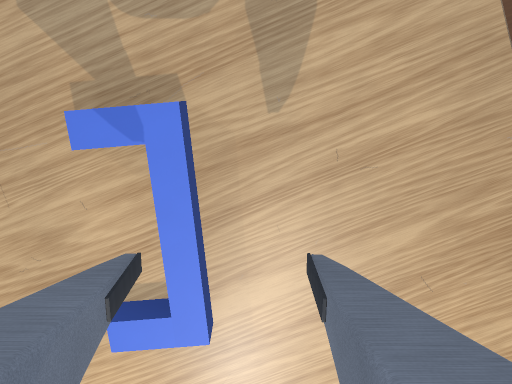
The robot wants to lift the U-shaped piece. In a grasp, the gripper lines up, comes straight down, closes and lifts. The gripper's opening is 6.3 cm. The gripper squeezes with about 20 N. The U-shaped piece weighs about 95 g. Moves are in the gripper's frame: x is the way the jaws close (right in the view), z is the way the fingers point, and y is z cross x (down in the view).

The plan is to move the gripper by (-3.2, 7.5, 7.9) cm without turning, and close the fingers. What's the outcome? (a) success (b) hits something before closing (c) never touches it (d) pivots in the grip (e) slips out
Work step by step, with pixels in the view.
Open fingertips: (131, 321) and (232, 321)
Their height above the table: 1.2 cm
Way in: a finger hits the U-shaped piece at (124, 325).
Answer: b

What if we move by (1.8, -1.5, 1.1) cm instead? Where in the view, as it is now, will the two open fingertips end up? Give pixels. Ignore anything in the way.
(193, 216) and (350, 217)

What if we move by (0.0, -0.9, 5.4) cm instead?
(169, 201) and (293, 201)

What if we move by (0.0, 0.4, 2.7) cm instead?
(157, 245) and (297, 245)
